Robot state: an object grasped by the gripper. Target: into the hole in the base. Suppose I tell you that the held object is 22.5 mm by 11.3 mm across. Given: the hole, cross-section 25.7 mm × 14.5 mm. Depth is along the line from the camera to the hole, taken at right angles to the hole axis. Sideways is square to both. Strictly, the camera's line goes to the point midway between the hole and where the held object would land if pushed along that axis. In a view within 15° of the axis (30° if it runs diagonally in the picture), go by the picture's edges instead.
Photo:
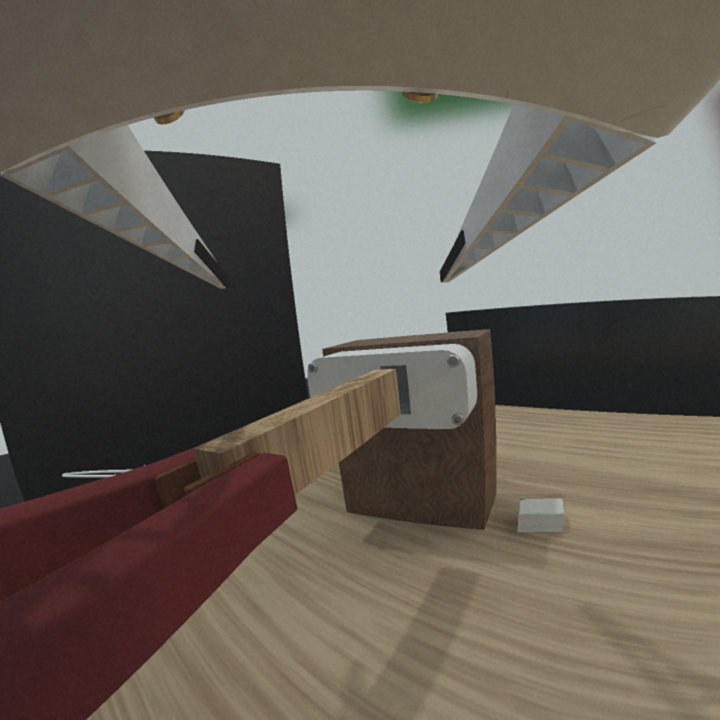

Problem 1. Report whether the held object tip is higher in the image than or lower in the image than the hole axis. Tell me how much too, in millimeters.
1.3 mm higher

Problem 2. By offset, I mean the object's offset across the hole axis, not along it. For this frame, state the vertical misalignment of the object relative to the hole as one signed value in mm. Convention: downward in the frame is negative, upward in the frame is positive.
+1.3 mm

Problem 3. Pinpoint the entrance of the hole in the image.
[395, 390]

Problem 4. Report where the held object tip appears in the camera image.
[387, 392]

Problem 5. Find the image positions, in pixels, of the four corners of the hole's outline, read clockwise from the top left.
[379, 366], [406, 365], [411, 414], [385, 414]

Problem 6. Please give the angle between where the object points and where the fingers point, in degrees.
0

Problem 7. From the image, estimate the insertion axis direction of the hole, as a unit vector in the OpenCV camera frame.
[0.47, -0.17, 0.87]

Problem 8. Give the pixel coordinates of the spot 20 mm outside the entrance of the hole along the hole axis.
[378, 400]

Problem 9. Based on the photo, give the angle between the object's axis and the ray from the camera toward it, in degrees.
28

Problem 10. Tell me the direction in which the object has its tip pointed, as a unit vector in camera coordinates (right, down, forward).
[0.47, -0.17, 0.87]

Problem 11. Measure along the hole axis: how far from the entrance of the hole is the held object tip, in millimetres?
9.6 mm

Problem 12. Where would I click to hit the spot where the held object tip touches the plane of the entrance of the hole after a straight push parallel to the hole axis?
[395, 387]

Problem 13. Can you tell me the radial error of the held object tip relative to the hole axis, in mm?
1.5
